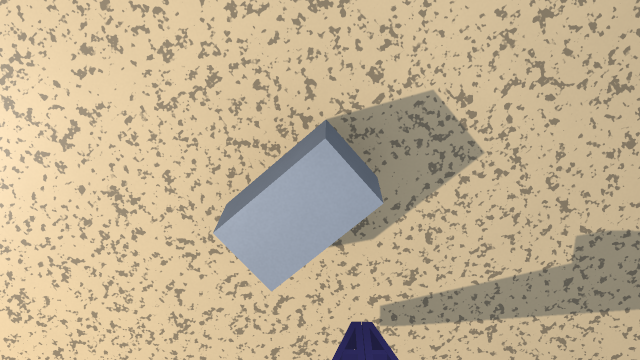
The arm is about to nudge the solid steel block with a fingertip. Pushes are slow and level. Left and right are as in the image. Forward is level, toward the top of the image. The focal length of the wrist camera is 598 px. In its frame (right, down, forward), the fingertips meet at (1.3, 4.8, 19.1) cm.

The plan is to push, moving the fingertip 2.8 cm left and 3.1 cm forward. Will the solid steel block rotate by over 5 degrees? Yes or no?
Yes

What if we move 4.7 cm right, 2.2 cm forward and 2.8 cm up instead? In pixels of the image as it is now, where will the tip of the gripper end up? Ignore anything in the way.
(549, 320)
